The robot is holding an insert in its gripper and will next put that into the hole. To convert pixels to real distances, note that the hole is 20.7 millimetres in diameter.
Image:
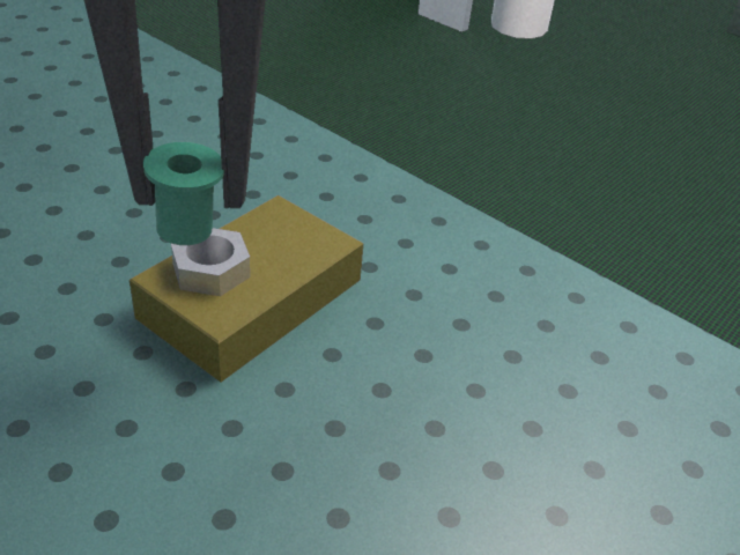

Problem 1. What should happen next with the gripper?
Tilt the insert's top 4.0 degrees left and 2.5 degrees to the far side, pivoting on its lower end. Move the insert 9.3 mm right and 30.5 mm to the far side. Then slide it straight in.
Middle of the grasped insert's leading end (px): (184, 227)
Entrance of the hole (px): (210, 249)
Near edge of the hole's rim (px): (211, 265)
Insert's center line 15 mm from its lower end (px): (184, 195)
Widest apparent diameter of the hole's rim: 49 px
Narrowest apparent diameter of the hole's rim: 30 px
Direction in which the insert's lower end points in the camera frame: [-0.16, 0.74, 0.66]
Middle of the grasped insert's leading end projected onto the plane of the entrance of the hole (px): (191, 298)
